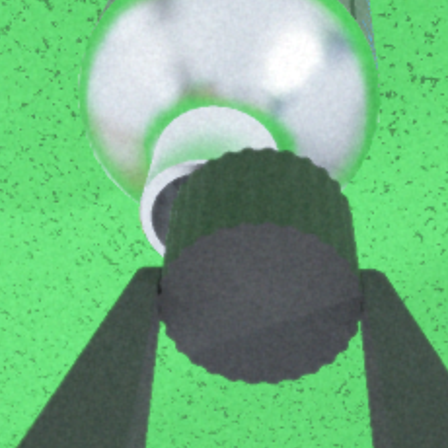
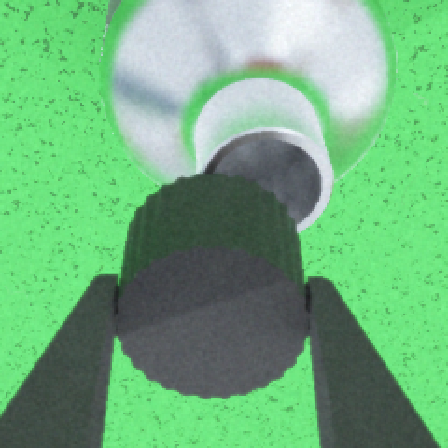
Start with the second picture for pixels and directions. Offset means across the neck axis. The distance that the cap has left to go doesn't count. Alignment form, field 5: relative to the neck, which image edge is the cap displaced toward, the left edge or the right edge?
Left edge
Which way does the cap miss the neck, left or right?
left
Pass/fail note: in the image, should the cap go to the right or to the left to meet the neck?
To the right
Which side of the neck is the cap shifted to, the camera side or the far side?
The far side, 4 mm.
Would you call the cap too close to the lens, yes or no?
No
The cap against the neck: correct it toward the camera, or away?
toward the camera
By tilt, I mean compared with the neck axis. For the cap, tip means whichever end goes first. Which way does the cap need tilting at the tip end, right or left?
Left
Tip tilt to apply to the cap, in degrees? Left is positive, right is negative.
+3°
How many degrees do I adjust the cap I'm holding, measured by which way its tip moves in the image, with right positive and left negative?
-3°
